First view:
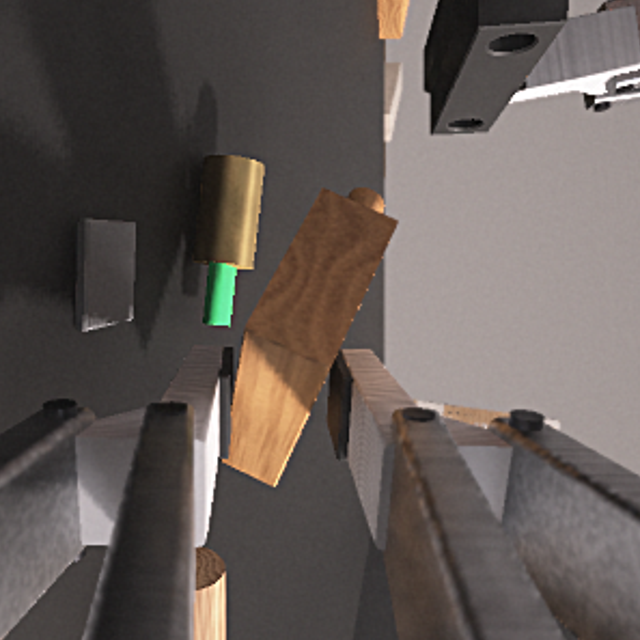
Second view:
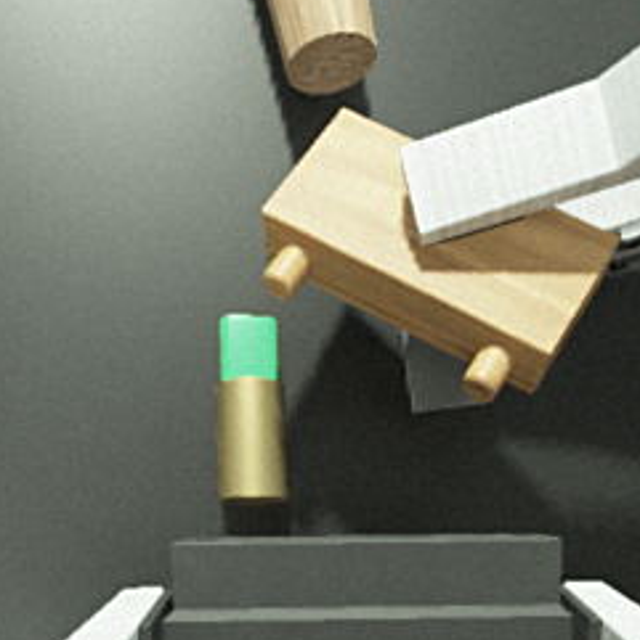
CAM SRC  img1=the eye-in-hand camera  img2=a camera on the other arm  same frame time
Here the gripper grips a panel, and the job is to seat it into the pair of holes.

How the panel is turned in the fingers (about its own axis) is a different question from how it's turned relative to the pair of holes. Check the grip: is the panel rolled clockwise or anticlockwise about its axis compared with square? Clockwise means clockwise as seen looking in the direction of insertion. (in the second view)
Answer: Clockwise
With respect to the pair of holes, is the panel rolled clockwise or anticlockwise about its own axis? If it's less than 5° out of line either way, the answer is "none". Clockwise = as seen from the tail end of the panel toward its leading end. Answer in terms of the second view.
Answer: Clockwise
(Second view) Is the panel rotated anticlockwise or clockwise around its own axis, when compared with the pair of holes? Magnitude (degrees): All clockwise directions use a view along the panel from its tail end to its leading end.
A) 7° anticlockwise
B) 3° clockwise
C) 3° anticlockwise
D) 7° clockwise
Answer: D
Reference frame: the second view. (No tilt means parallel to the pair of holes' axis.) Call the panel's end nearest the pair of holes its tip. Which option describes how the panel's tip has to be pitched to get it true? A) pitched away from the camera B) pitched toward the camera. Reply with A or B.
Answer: A
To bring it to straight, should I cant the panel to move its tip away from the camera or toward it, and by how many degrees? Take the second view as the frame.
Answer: Tip away from the camera, 28°
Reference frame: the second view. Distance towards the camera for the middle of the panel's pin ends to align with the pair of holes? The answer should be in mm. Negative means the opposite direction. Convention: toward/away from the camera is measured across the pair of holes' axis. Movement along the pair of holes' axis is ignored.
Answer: 31.4
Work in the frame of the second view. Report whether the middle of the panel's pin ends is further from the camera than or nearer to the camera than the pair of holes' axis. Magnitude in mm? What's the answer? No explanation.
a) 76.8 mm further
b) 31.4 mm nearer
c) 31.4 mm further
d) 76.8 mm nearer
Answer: c
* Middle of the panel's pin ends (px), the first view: (340, 269)
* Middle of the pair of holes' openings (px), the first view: (484, 91)
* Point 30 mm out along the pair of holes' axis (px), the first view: (484, 232)
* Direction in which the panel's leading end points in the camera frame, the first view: [0.41, -0.80, 0.44]
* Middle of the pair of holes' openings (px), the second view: (364, 537)
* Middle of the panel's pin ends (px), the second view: (374, 338)
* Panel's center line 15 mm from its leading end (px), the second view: (412, 284)
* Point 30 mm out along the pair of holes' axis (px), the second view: (363, 348)
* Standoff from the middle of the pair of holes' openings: 37.4 mm
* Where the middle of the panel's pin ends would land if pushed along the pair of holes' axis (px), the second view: (375, 530)
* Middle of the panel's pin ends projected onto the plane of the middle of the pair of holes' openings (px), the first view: (338, 94)
